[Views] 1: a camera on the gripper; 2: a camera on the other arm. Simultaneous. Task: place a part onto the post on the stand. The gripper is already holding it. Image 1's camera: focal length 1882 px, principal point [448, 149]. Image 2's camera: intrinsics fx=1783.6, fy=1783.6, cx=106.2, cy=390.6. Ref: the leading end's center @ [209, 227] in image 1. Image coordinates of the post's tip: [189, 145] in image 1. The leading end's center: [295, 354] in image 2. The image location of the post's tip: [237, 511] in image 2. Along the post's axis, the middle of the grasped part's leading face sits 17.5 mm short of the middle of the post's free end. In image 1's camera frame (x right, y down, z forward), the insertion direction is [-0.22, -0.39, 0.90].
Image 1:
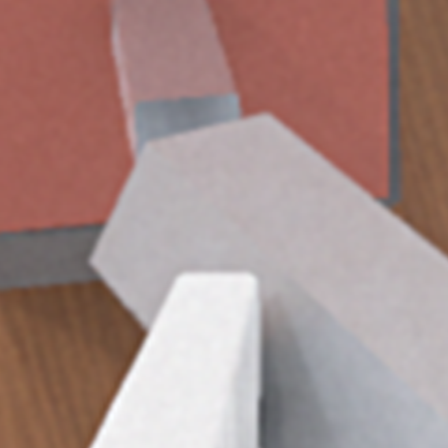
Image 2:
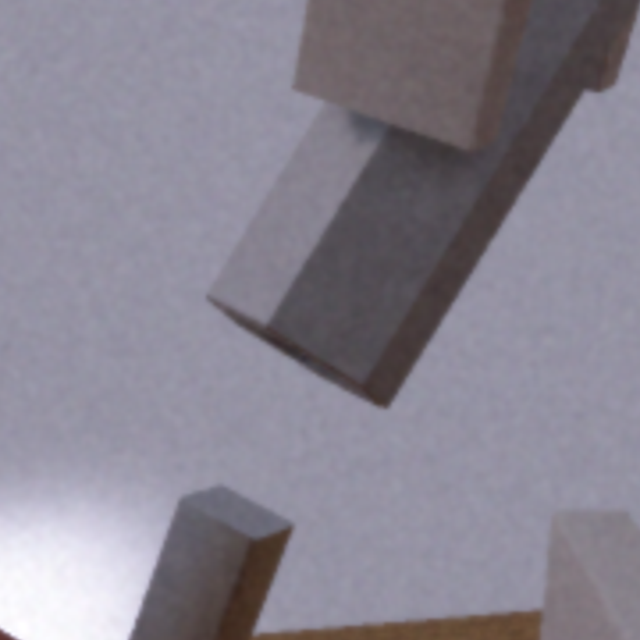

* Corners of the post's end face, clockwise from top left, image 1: [133, 101], [239, 93], [243, 189], [139, 198]
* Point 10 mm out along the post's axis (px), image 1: [200, 190]
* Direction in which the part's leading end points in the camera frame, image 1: [-0.54, -0.40, 0.74]
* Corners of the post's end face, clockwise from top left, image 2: [177, 497], [220, 484], [296, 524], [255, 540]
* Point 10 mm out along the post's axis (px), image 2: [270, 423]
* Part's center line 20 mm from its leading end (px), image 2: [401, 183]
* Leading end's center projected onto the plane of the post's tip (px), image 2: [237, 511]
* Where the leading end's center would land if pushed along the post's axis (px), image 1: [189, 145]

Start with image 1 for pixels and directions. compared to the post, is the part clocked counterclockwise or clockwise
clockwise

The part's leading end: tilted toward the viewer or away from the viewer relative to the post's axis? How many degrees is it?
Toward, 8 degrees

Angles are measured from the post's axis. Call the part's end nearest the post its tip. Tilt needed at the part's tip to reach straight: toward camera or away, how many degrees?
Away, 8°

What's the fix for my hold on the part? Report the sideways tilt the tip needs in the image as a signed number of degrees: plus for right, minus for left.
19°

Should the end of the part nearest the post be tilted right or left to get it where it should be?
right
